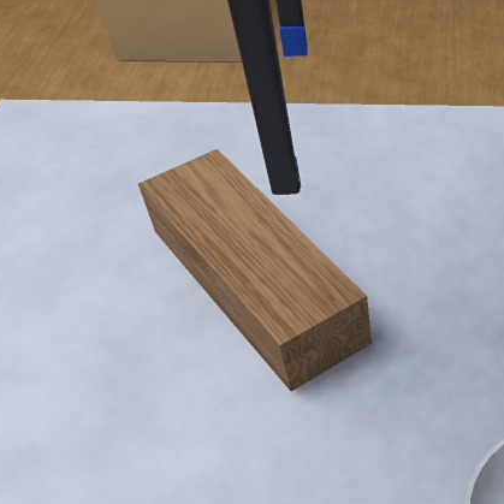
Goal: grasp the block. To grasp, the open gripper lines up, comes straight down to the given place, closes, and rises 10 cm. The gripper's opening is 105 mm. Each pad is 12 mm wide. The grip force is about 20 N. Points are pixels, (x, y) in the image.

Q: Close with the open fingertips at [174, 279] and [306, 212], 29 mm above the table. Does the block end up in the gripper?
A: Yes
